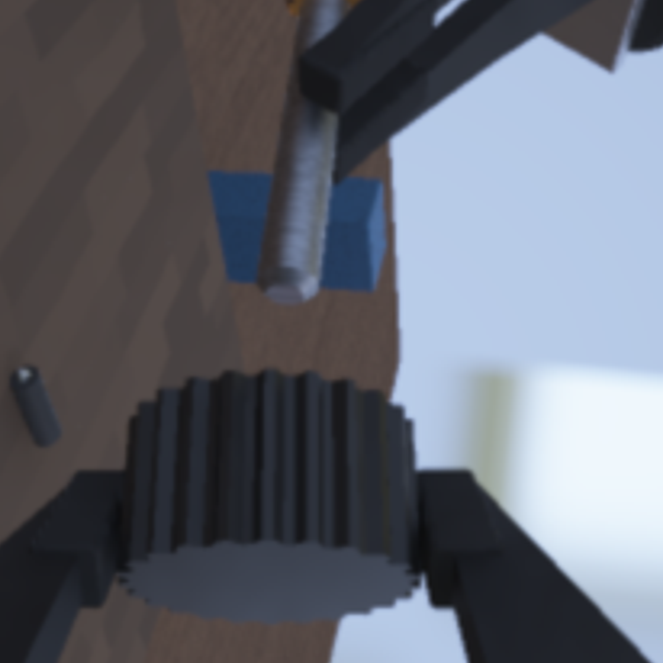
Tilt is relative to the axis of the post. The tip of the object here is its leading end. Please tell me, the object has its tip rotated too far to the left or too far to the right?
Too far to the left.

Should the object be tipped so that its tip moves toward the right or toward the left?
Its tip should move toward the right.

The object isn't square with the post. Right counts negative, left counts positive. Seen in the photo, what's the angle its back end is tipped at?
-6°

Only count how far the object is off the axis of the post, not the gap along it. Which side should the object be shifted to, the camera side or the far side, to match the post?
The camera side, 1.6 mm.

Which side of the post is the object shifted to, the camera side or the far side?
The far side, 1.6 mm.

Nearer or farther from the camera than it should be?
farther
